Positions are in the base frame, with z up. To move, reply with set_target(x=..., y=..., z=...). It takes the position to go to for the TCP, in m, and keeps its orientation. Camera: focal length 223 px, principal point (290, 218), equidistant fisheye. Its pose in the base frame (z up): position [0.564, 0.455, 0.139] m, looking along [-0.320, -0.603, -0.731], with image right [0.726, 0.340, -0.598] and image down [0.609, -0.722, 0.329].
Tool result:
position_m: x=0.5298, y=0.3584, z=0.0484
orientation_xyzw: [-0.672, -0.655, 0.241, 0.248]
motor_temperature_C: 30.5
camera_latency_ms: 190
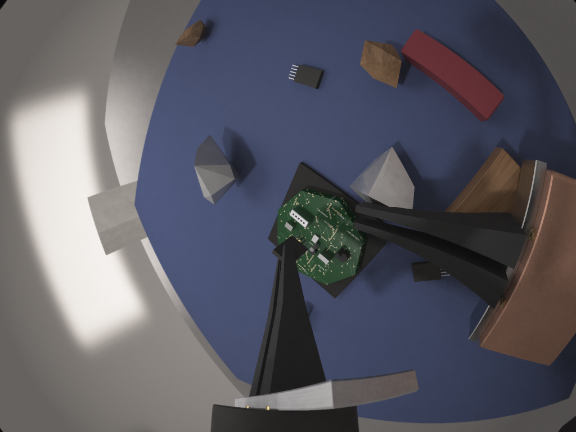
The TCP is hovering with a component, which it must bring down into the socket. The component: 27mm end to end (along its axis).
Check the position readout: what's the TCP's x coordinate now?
0.5298 m
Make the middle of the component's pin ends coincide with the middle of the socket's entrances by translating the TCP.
set_target(x=0.5154, y=0.3602, z=0.0378)
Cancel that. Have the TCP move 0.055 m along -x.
set_target(x=0.4748, y=0.3584, z=0.0484)
